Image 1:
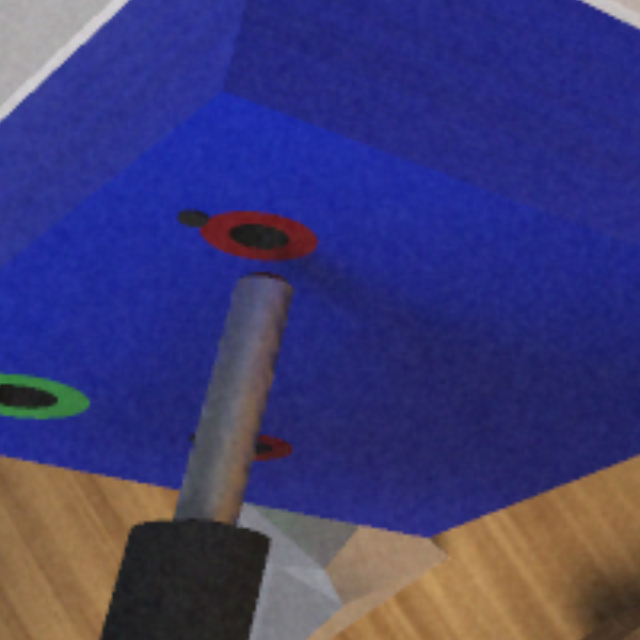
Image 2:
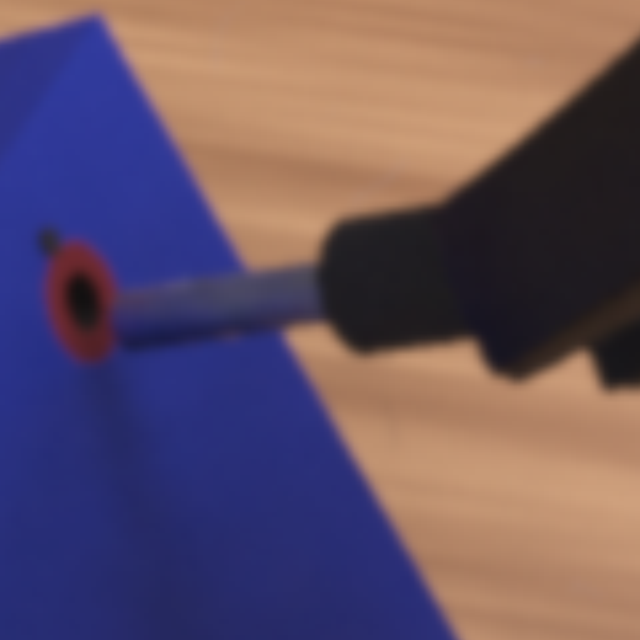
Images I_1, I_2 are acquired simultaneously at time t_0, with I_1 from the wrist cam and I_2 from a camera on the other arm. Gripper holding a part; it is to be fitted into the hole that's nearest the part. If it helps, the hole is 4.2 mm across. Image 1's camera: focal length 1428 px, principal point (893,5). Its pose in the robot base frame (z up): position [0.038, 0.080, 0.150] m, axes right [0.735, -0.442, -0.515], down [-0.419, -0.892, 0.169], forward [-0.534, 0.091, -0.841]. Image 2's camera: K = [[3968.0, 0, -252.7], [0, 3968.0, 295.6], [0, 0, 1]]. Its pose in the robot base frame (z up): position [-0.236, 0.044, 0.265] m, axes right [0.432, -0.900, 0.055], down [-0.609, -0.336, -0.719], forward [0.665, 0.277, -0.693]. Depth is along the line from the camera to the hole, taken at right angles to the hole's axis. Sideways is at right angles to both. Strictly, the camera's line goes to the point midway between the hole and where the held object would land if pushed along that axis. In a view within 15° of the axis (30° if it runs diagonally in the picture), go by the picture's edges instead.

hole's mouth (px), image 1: (259,236)
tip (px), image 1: (266,279)
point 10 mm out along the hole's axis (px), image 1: (229,368)
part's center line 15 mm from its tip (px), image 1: (213,489)
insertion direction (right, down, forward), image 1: [-0.05, -0.82, 0.58]
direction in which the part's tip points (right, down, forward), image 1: [0.00, -0.84, 0.54]
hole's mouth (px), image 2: (82,302)
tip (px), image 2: (122,322)
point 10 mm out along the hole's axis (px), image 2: (212,276)
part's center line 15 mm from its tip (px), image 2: (316,292)
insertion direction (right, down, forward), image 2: [-0.75, 0.16, 0.64]
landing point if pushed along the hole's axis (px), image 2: (89,329)
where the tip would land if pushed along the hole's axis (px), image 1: (274,246)
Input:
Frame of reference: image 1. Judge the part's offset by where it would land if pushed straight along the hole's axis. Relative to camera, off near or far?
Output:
Far
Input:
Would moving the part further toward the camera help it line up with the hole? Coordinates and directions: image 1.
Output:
Yes
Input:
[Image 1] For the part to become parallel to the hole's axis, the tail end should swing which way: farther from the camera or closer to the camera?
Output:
closer
